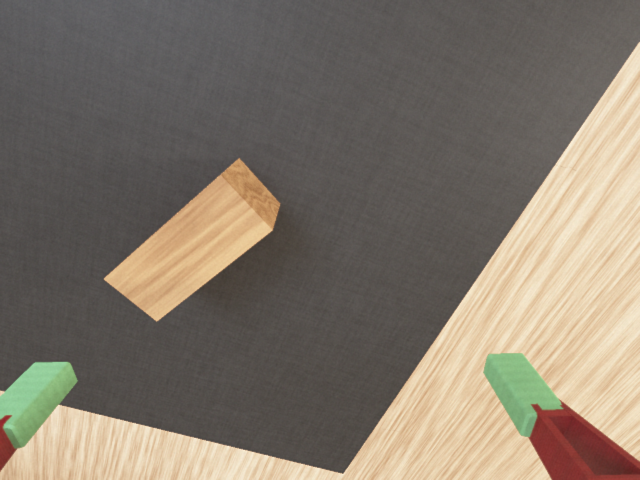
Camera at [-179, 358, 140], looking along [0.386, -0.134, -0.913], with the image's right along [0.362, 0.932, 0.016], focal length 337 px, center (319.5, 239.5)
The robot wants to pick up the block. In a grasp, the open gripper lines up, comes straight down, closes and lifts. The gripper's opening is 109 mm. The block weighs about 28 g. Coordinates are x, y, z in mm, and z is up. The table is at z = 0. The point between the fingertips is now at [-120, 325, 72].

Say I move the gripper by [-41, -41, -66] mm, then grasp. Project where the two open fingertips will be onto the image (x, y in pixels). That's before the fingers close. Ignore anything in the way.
[33, 208] and [296, 204]

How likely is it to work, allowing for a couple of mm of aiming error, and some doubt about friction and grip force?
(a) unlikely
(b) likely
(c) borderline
c

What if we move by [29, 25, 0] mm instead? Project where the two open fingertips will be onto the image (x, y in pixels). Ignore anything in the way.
[213, 416] and [588, 408]

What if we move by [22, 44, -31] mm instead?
[273, 313] and [577, 308]

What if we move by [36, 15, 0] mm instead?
[195, 441] and [555, 433]

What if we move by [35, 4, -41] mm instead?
[201, 353] and [463, 347]

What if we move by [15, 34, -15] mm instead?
[230, 336] and [580, 329]
